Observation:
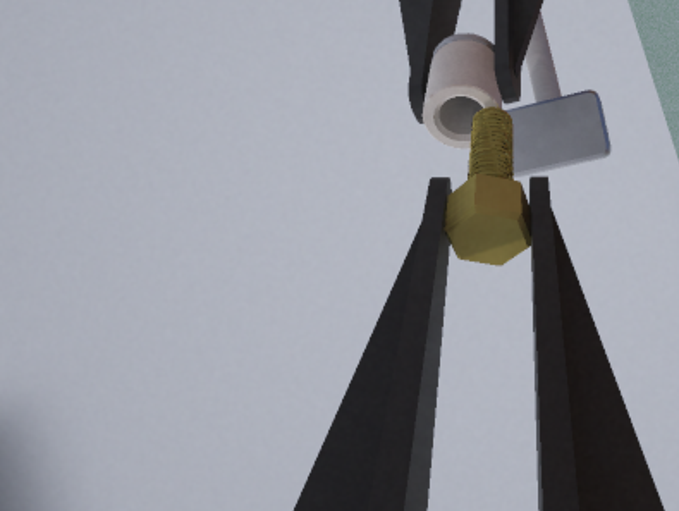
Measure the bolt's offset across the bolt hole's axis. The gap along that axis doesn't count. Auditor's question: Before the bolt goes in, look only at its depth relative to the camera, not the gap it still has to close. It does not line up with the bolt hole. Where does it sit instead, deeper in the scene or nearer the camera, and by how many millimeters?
Nearer the camera, 1.0 mm
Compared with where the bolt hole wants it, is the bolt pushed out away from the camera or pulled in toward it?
Pulled in
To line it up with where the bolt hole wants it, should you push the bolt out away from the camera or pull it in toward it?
Push out
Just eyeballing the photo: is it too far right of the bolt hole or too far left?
It's too far right.
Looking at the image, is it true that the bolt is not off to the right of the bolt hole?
No
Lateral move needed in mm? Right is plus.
-7.3 mm
